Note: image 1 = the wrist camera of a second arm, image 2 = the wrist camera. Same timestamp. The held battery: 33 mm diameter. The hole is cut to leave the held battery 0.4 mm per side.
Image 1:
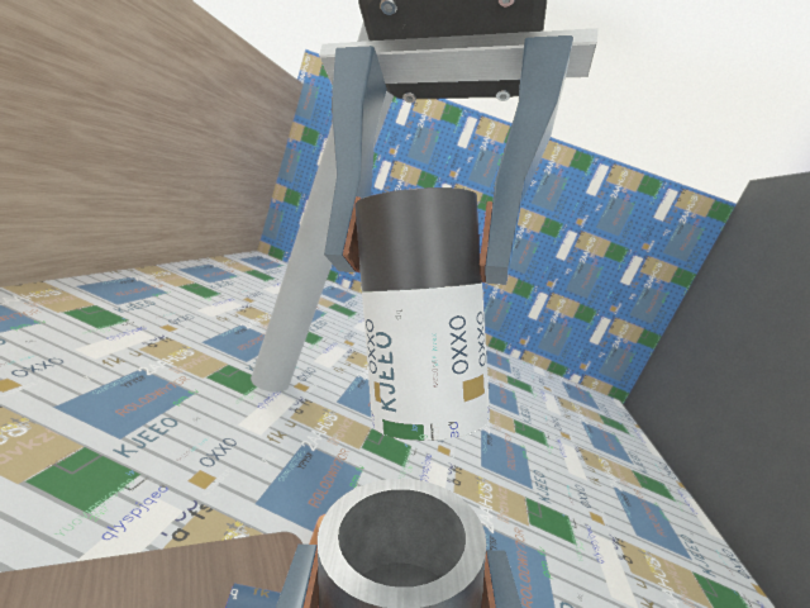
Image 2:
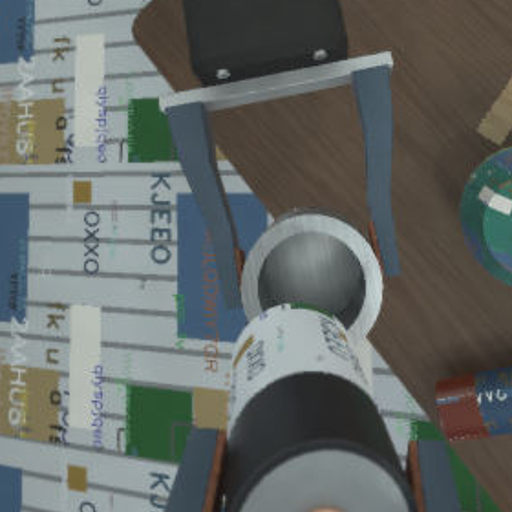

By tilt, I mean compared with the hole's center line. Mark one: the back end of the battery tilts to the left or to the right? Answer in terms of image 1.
left

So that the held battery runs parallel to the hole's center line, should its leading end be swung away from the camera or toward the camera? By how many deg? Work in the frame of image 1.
away, 9°

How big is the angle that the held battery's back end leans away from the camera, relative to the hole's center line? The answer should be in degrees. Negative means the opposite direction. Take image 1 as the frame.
+9

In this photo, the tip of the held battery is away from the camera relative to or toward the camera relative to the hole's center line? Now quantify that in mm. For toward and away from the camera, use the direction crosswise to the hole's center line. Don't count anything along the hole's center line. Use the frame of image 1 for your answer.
away, 13.5 mm

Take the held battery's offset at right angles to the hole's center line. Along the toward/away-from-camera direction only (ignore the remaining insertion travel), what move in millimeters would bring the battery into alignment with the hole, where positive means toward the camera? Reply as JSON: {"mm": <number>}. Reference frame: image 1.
{"mm": 13.5}

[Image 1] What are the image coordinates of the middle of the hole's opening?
(402, 531)

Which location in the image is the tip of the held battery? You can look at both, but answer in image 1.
(430, 418)

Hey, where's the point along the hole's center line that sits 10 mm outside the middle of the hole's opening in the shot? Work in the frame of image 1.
(402, 498)

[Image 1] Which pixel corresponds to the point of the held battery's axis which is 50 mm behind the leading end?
(418, 240)

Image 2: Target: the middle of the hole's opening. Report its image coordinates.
(311, 287)

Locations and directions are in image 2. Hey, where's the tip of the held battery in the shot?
(293, 364)

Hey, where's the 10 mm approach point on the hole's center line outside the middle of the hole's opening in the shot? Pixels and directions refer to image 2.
(311, 294)

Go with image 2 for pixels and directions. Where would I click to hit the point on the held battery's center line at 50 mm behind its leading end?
(315, 494)

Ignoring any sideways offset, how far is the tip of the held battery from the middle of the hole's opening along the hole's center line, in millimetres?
25.9 mm

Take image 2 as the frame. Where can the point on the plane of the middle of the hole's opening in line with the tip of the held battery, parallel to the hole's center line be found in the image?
(297, 335)

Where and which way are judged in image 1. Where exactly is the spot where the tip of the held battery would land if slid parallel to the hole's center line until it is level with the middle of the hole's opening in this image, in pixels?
(427, 497)
